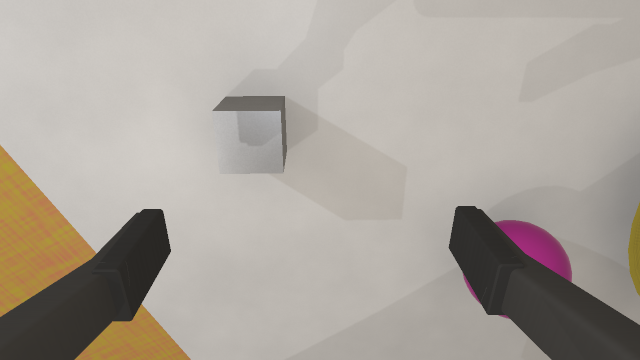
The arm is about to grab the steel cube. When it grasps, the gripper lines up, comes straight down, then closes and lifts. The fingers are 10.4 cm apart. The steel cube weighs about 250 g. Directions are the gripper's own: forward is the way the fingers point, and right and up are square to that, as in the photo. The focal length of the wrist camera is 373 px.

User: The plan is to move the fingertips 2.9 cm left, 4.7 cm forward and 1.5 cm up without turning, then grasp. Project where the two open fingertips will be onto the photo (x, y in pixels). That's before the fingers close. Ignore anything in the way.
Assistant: (134, 148) and (360, 146)

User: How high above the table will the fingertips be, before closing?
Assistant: 3.8 cm

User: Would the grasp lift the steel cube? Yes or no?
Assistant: No

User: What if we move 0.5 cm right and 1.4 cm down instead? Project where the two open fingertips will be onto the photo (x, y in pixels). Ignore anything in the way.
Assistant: (187, 263) and (459, 259)

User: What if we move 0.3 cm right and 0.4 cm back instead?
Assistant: (172, 237) and (463, 233)
